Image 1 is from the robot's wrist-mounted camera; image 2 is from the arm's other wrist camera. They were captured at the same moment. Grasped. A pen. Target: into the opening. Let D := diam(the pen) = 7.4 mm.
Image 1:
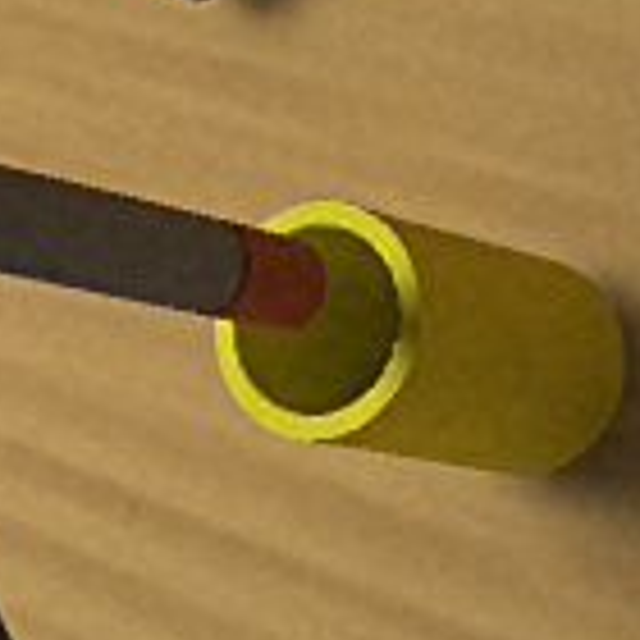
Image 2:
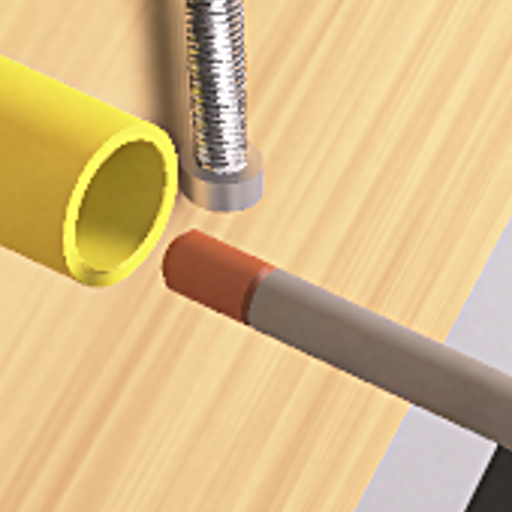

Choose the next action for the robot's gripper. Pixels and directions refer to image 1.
It's lined up and straight, so guide it straight in.
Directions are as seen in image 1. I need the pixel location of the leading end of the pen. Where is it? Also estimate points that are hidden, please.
(293,285)
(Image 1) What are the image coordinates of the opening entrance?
(314,319)
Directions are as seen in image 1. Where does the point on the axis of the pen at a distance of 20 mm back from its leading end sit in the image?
(131,248)
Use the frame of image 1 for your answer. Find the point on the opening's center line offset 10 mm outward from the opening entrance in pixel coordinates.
(239,303)
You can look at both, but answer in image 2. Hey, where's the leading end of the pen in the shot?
(176,256)
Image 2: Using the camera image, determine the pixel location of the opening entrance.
(123,207)
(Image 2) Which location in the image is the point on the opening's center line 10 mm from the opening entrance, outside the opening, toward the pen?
(202,243)
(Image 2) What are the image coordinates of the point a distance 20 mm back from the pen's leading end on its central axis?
(334,330)
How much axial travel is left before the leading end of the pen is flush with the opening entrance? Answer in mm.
7 mm
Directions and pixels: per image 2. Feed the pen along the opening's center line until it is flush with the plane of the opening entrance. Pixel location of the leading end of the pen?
(123,231)
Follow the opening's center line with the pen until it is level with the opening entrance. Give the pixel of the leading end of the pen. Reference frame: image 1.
(344,297)
